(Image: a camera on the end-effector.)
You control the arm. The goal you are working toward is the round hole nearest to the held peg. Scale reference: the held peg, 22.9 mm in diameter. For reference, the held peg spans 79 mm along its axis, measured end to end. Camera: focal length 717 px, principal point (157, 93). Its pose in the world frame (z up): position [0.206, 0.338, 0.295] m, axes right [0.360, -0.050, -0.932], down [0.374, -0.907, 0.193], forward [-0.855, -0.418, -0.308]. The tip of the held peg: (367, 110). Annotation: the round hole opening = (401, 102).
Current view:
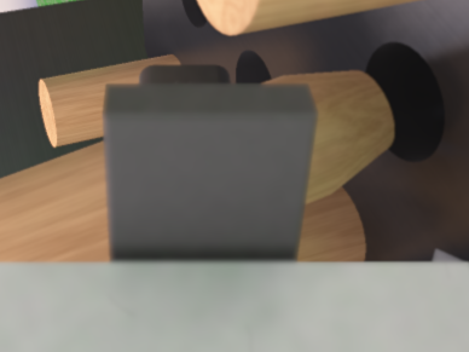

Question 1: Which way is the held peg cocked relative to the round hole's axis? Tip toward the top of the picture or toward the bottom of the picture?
up

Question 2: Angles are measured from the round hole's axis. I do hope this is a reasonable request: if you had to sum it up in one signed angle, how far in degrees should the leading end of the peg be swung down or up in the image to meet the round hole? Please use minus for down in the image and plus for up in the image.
-7°

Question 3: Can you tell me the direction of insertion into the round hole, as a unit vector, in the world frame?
[0.00, 0.00, -1.00]

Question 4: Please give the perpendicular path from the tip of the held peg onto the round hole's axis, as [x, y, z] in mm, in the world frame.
[0.0, 0.0, 0.0]

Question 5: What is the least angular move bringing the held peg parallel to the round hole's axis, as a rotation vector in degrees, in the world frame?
[-9, 1, 0]

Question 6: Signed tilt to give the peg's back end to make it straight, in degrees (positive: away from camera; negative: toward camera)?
-6°

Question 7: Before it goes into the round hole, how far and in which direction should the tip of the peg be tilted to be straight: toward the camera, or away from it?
6° away from the camera

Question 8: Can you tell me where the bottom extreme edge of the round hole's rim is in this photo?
(417, 162)

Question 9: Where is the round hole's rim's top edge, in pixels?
(385, 43)

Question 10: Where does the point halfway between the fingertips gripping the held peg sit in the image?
(182, 149)

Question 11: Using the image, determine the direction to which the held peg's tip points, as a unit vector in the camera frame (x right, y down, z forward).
[0.92, -0.33, 0.22]

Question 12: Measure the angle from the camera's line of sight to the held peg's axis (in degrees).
62

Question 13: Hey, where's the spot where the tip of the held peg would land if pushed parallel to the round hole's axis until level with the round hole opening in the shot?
(401, 102)

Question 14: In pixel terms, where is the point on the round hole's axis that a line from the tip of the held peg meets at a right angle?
(367, 110)
